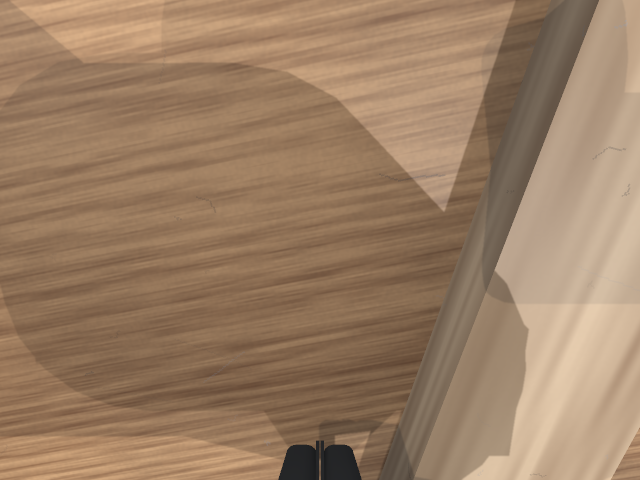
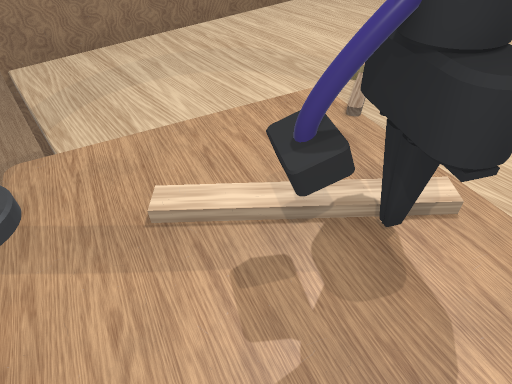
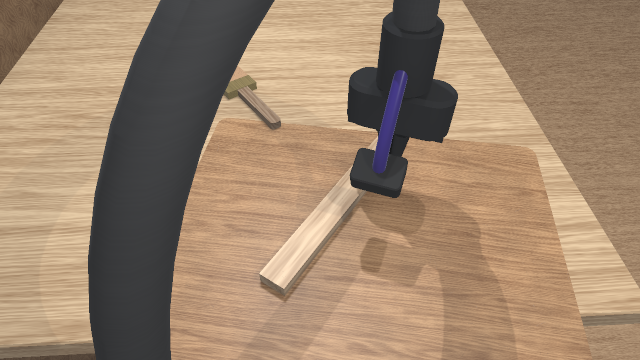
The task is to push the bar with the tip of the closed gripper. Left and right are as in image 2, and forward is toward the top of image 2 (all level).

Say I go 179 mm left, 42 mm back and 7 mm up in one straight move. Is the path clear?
Yes
